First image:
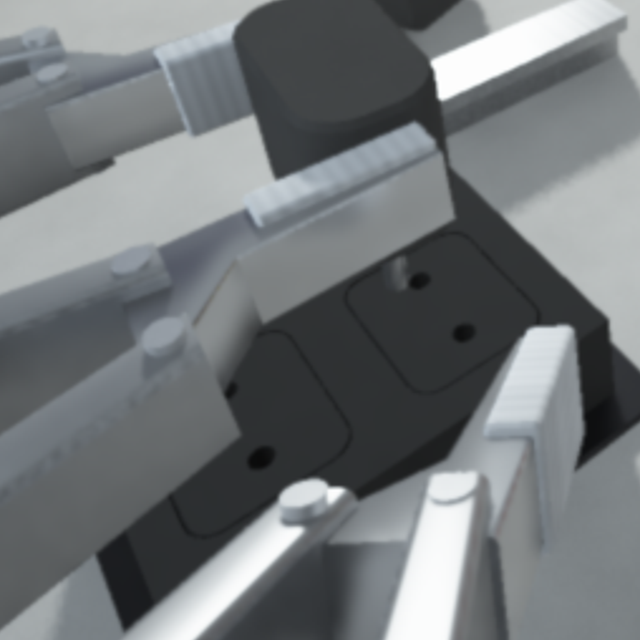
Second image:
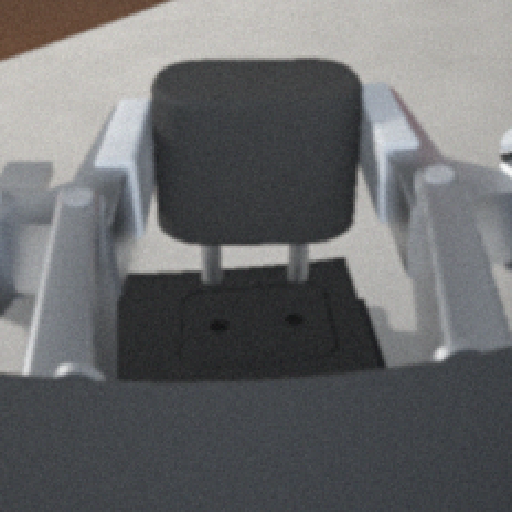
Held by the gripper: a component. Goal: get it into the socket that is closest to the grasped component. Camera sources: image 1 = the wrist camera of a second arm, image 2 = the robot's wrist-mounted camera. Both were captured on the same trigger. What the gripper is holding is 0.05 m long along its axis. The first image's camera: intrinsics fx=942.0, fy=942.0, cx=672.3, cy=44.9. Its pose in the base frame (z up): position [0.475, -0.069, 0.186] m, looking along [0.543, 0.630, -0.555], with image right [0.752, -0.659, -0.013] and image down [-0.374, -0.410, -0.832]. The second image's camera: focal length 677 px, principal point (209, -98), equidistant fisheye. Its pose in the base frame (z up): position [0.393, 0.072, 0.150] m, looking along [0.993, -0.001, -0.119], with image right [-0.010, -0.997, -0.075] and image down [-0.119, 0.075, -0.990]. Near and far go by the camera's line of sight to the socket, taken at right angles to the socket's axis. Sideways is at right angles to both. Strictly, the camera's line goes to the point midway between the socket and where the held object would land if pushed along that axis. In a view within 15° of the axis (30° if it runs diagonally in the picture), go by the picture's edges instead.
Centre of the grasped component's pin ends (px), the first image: (376, 252)
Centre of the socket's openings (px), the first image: (441, 306)
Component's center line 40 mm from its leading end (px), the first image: (341, 93)
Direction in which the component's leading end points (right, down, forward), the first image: [-0.03, 0.81, 0.59]
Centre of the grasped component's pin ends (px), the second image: (254, 279)
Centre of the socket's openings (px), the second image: (256, 323)
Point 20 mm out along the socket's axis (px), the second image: (253, 263)
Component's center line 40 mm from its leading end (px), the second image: (256, 122)
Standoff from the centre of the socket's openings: 23 mm
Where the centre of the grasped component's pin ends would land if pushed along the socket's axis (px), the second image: (258, 350)
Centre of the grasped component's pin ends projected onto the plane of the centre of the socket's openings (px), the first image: (397, 331)
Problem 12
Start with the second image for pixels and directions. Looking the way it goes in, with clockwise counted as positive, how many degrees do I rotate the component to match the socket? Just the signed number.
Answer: -3
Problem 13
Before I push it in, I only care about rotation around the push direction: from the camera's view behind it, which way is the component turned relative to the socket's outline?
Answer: Clockwise
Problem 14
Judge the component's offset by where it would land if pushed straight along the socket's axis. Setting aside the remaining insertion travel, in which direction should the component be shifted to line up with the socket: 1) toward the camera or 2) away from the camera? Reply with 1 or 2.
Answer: 2
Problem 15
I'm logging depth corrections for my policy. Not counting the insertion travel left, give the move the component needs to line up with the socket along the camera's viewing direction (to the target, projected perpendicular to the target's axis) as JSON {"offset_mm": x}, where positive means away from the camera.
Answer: {"offset_mm": 10}
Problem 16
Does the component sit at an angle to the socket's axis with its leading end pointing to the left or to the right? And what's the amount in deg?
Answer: Left, 3°
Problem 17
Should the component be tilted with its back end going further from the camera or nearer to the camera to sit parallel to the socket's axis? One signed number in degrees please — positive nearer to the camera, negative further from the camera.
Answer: +1
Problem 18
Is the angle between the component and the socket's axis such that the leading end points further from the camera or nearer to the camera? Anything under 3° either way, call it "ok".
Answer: ok
